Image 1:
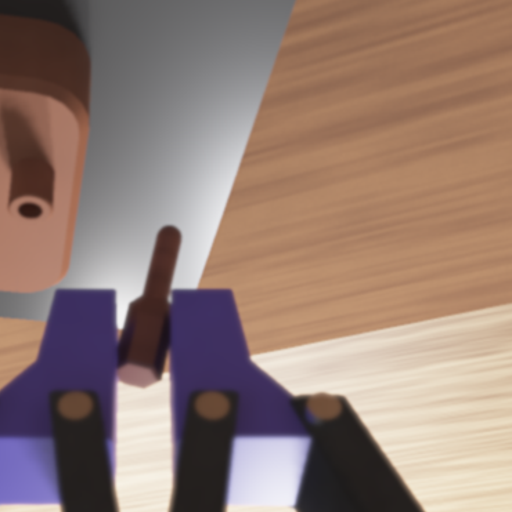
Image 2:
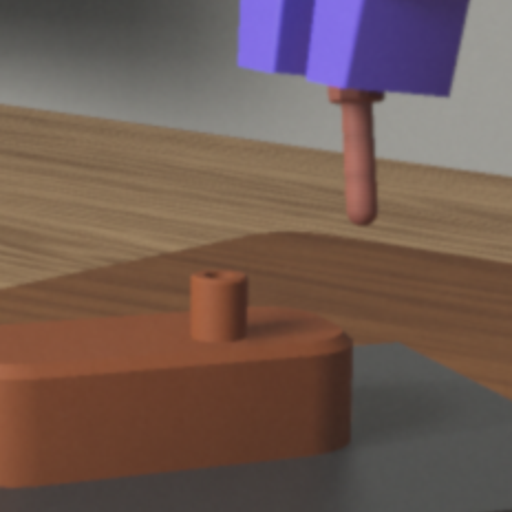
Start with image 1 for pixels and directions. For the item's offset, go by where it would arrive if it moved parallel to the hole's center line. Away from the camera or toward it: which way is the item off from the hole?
toward
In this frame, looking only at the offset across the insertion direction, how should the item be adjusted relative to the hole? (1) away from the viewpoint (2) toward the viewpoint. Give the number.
1
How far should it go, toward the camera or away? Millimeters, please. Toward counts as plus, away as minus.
-9.6 mm
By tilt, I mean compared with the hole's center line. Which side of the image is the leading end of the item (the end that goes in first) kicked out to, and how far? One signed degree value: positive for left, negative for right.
-11°
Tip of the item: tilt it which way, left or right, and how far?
11° to the left
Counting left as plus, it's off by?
-25.3 mm
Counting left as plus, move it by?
25.3 mm
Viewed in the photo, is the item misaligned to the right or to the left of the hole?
Right
